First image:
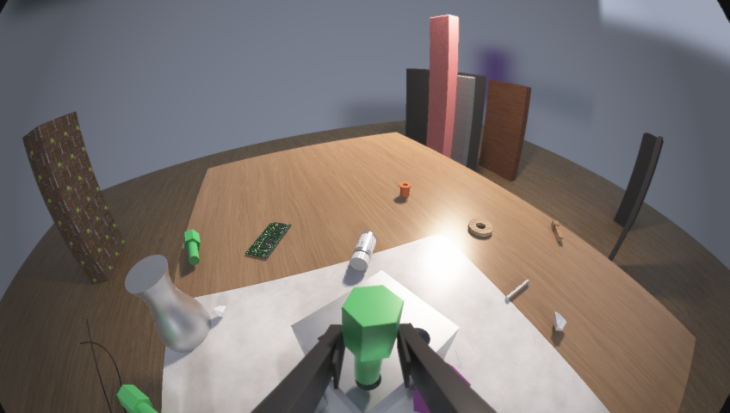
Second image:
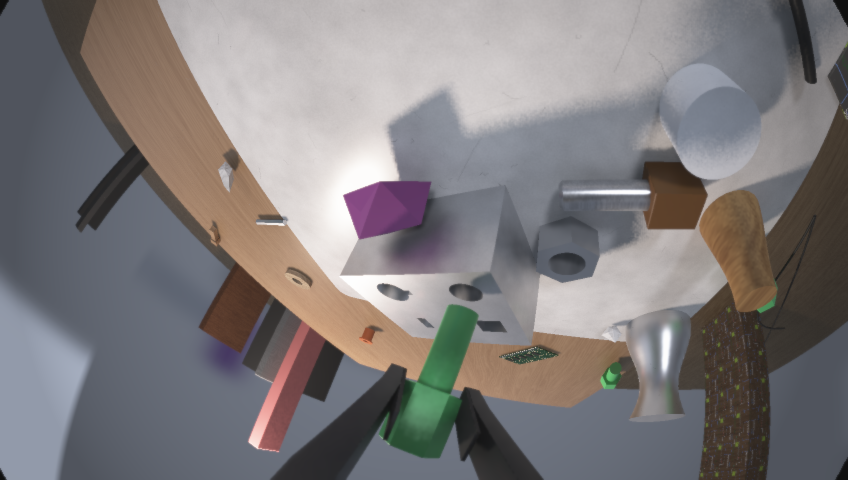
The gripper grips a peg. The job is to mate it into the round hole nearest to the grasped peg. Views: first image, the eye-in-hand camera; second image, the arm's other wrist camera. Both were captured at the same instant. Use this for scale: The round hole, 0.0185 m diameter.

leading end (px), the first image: [366, 374]
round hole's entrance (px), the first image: [368, 378]
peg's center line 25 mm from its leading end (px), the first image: [368, 355]
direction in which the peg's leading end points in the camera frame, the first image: [-0.03, 0.90, 0.43]
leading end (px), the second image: [462, 311]
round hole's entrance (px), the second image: [465, 292]
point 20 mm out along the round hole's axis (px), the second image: [456, 327]
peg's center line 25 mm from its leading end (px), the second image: [445, 357]
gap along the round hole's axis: 11.0 mm
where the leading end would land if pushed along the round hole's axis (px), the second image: [467, 293]
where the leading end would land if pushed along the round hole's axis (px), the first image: [367, 379]
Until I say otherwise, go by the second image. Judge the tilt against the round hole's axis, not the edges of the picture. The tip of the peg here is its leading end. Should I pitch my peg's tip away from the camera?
Yes.
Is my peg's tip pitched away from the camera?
No.
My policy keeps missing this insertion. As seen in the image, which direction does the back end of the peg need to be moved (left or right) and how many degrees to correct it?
Right, 4.8 degrees
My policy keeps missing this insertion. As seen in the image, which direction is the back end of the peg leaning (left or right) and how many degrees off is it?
Left, 4.8 degrees
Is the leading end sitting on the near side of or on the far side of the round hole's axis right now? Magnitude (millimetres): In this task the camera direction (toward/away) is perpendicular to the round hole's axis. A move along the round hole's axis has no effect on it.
near side, 0.3 mm
